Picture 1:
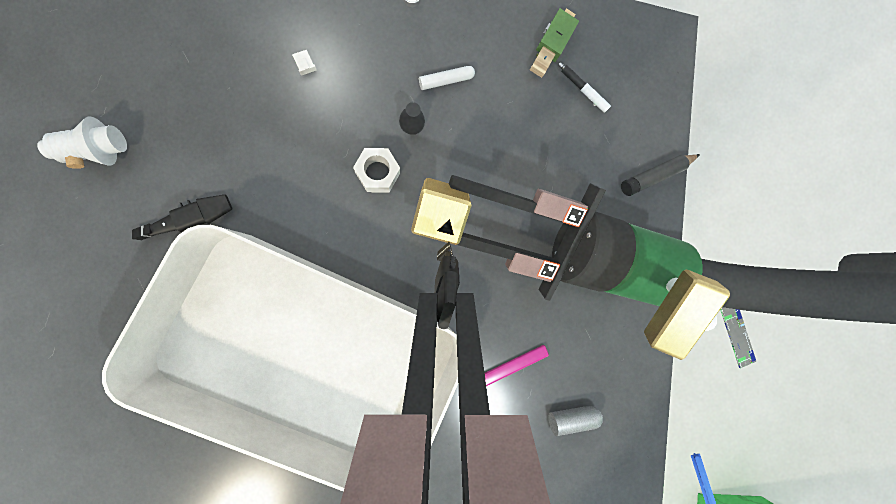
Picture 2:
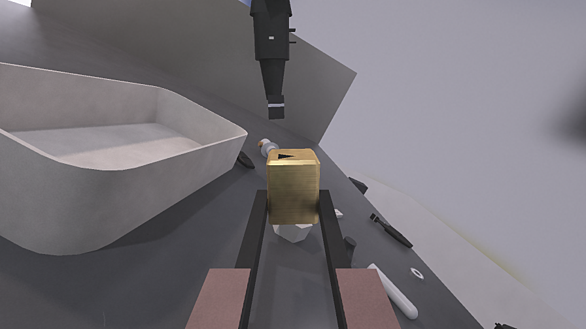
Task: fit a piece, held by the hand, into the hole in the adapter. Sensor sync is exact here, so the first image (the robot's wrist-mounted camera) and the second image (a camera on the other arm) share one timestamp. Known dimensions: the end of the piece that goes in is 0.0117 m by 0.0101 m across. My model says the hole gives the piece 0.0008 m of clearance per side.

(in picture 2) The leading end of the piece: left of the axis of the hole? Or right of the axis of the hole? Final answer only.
left
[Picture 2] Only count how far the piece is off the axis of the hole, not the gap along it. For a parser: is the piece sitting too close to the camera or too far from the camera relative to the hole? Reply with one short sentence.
It is too close to the camera.
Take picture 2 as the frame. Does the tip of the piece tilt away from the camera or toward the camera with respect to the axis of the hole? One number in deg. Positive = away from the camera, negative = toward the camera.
0
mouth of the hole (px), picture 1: (446, 228)
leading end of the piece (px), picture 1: (446, 249)
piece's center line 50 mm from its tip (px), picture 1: (446, 282)
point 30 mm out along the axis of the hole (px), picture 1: (446, 242)
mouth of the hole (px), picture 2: (284, 156)
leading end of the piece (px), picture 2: (274, 118)
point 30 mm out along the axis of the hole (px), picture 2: (283, 113)
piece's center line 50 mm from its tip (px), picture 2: (271, 35)
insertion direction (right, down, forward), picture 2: [0.00, 0.96, 0.29]
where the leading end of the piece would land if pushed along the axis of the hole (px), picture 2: (275, 157)
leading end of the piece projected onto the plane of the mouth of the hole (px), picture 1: (446, 236)
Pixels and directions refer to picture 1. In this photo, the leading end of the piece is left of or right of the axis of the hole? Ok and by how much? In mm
0.0 mm
